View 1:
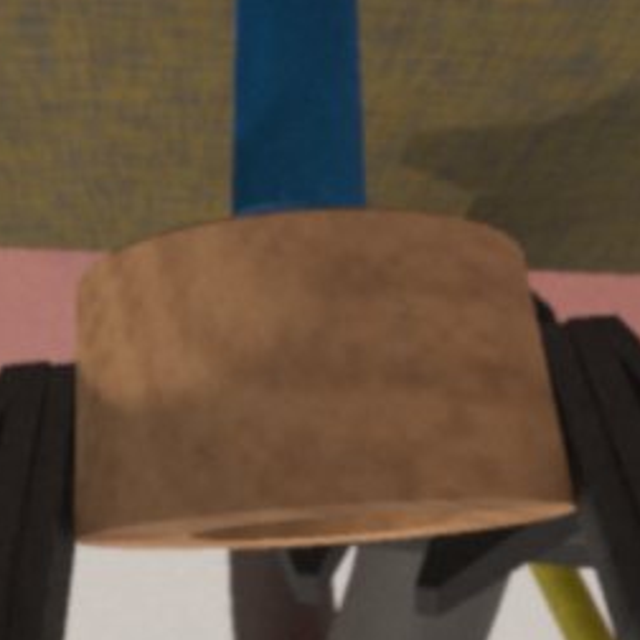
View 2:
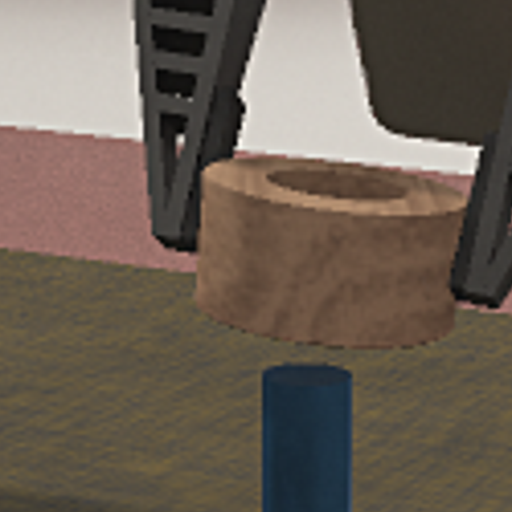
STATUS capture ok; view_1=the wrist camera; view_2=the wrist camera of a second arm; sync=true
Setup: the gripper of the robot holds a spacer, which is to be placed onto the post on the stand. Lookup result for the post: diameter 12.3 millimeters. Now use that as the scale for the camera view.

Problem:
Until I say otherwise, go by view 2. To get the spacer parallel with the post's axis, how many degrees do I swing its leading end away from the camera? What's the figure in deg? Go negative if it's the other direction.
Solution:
-1

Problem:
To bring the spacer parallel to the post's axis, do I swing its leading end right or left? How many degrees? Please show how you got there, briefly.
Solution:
Leading end at [325, 313]
10 mm back along its center line: [332, 242]
If it were straight, that would be at [325, 241]
The difference has a component of 6.3 px right
At about 7.37 px/mm, that's 6.3 / 7.37 = 0.9 mm
Its back end leans asin(0.9 / 10) = 5° that way, so its leading end points left
Answer: 5° right

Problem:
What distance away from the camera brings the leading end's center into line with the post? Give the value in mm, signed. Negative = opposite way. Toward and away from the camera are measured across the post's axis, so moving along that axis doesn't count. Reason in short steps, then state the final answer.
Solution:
View 2: leading end at [325, 313], post at [307, 374]
View 1: leading end at [297, 280], post at [298, 222]
Let g be the gap along the axis, d the offset away from view 2's camera, and s the offset to the right in view 2
s ≈ 2.5 mm
In view 2 it looks 8.6 mm out along the axis: 0.97 g + 0.25 d = 8.6
In view 1 it looks 4.5 mm out along the axis: 0.95 g - 0.28 d - 0.11 s = 4.5
Solving: g = 7.1 mm, d = 7.0 mm
Answer: -7.0
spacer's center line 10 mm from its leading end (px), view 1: [310, 411]
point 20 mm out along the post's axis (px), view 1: [301, 464]
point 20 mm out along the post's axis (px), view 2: [307, 229]
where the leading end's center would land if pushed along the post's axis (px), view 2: [325, 362]
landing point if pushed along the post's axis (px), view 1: [296, 196]
